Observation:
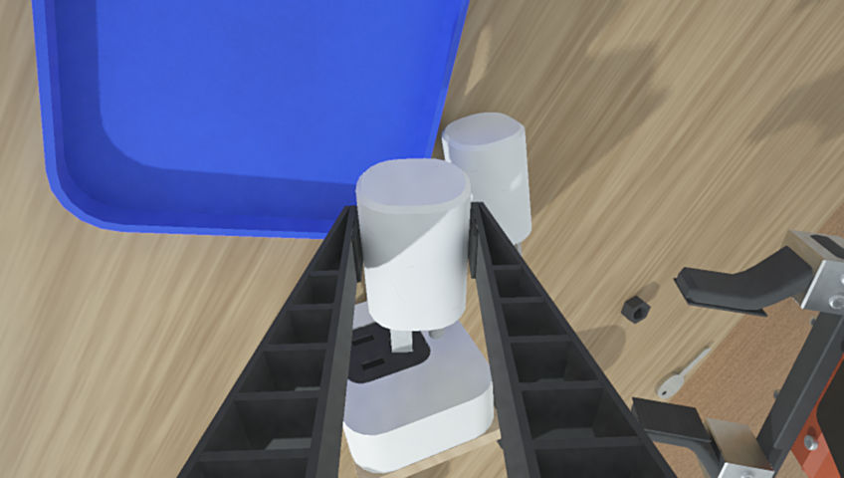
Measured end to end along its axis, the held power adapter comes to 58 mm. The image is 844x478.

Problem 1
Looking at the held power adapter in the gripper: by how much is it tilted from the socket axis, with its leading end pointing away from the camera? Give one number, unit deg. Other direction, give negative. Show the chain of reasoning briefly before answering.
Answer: Leading end at (418, 335)
50 mm back along its center line: (414, 207)
If it were straight, that would be at (399, 201)
The difference has a component of 7.4 px closer to the camera
At about 1.77 px/mm, that's 7.4 / 1.77 = 4.2 mm
Its rear end leans asin(4.2 / 50) = 5° that way, so its leading end points farther from the camera
Final answer: 5
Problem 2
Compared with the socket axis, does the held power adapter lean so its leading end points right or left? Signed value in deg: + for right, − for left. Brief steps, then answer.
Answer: Leading end at (418, 335)
50 mm back along its center line: (414, 207)
If it were straight, that would be at (399, 201)
The difference has a component of 12.5 px right
At about 3.66 px/mm, that's 12.5 / 3.66 = 3.4 mm
Its rear end leans asin(3.4 / 50) = 4° that way, so its leading end points left
Final answer: -4
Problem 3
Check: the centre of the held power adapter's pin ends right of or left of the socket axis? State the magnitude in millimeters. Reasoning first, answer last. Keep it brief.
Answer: Leading end at (418, 335), socket at (382, 346)
Gap along the axis ≈ 11.0 mm
Pushed straight in, it lands at (421, 359)
Its miss has a component of 36.7 px right
Scale that way ≈ 2.9 px/mm
Offset = 36.7 / 2.9 = 12.7 mm
Final answer: Right, 12.7 mm
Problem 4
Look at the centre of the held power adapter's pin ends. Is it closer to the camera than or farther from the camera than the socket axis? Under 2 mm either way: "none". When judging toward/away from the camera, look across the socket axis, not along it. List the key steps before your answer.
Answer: Leading end at (418, 335), socket at (382, 346)
Gap along the axis ≈ 11.0 mm
Pushed straight in, it lands at (421, 359)
Its miss has a component of 19.7 px closer to the camera
Scale that way ≈ 2.07 px/mm
Offset = 19.7 / 2.07 = 9.5 mm
Final answer: Closer
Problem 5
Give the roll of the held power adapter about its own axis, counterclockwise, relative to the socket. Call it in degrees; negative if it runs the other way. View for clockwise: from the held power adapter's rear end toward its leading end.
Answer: -19
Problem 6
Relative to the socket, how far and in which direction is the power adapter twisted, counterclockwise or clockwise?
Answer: It's twisted 19° clockwise.
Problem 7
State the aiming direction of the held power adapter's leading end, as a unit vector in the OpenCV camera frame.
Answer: [0.02, 0.80, 0.60]
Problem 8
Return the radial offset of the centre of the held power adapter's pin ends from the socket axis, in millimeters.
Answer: 15.8 mm
